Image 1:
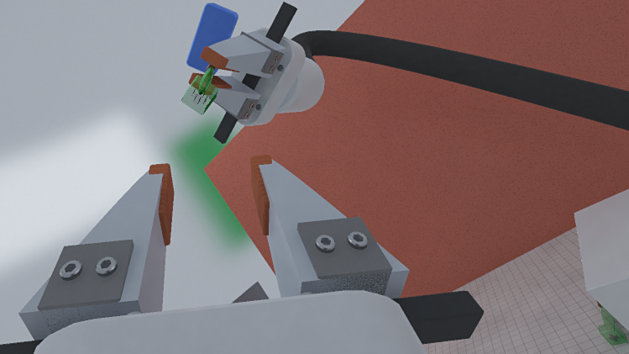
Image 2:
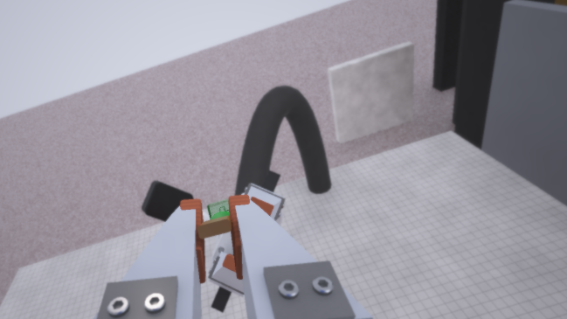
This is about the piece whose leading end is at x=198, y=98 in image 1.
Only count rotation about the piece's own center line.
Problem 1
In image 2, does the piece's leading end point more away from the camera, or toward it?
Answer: away
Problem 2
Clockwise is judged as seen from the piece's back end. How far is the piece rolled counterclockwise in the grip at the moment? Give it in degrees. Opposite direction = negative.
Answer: +9
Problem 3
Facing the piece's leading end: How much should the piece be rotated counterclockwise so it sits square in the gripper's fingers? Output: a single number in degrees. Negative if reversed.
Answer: +9
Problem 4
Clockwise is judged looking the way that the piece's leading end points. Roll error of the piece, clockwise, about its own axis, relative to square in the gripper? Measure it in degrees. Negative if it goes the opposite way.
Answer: -9
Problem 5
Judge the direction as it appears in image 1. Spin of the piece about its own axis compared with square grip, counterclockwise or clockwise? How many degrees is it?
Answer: 9 degrees clockwise
